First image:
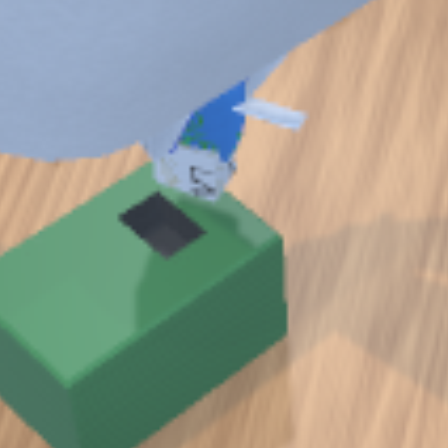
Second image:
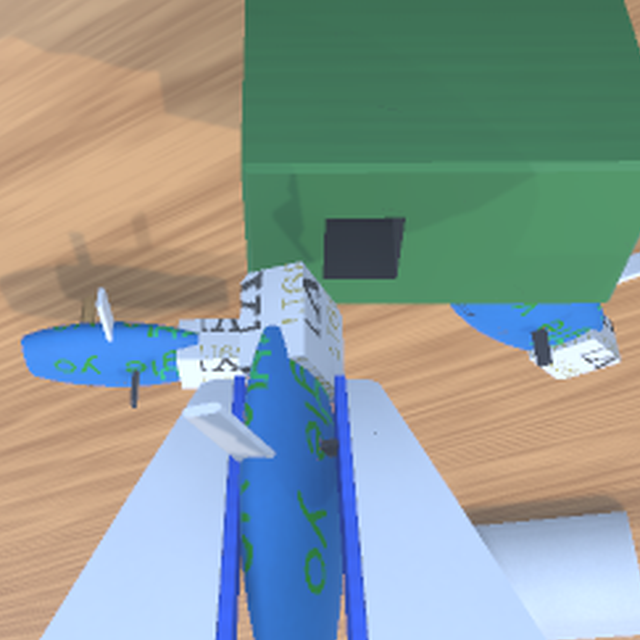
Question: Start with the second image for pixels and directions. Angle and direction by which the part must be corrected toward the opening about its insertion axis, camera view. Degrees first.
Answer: 23° clockwise
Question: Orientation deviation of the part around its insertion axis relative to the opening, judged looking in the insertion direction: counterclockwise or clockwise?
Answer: counterclockwise
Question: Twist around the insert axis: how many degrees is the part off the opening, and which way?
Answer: 23°, counterclockwise
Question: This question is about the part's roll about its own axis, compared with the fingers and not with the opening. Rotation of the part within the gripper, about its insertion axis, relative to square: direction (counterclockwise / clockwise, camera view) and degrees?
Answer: counterclockwise, 23°
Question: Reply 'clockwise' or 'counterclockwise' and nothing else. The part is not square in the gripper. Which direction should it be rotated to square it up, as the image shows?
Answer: clockwise
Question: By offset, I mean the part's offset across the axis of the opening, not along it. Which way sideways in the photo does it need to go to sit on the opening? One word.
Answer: right
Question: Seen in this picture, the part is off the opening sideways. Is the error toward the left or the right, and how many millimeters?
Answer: Toward the left, 6.6 mm
